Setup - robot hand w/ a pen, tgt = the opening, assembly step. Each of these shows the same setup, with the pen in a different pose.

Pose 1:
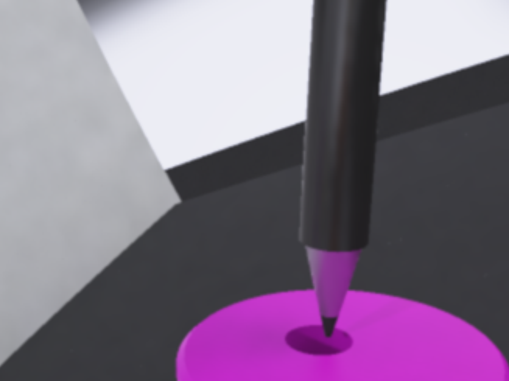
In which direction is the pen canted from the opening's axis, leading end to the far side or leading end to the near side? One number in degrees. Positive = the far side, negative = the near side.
0
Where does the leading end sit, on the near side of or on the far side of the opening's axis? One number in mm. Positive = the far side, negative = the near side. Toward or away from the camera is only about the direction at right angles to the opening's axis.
-0.3
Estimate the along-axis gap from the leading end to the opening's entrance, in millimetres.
0.9 mm

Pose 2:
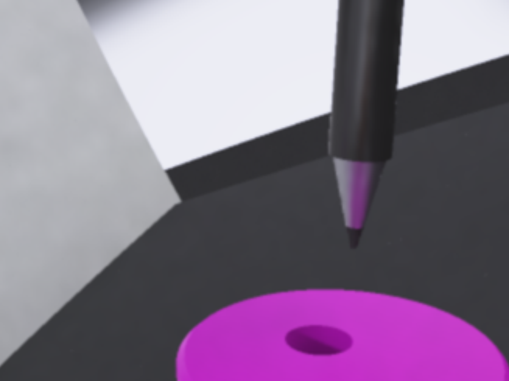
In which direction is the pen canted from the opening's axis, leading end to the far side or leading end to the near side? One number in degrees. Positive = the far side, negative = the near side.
0
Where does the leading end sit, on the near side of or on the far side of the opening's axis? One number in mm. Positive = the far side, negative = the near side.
+12.0
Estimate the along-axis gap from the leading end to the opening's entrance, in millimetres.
11.1 mm
